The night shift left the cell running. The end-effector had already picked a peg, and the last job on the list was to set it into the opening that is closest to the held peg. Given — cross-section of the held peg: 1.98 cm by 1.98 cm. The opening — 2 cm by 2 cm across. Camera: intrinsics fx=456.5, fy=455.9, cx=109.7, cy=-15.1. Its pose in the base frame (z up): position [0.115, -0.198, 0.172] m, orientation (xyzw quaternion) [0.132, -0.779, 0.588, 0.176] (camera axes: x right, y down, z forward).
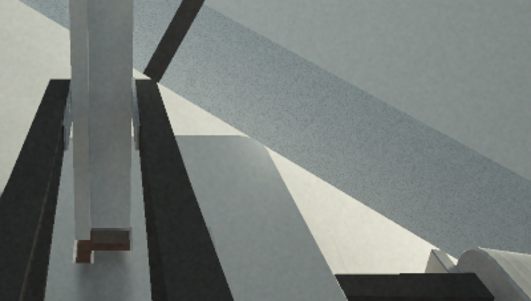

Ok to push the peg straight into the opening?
Yes. It's lined up and straight, so guide it straight in.
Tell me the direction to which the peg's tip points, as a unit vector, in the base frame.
[-0.43, 0.00, -0.90]
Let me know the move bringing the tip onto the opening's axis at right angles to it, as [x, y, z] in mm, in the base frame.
[0.0, 0.0, 0.0]
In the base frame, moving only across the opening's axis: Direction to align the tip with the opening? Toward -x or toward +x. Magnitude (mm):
0 mm
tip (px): [103, 221]
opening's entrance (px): [103, 238]
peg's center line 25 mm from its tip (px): [103, 164]
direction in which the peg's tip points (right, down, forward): [0.00, 0.96, 0.27]
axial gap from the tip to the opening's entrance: 8 mm
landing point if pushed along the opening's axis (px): [103, 238]
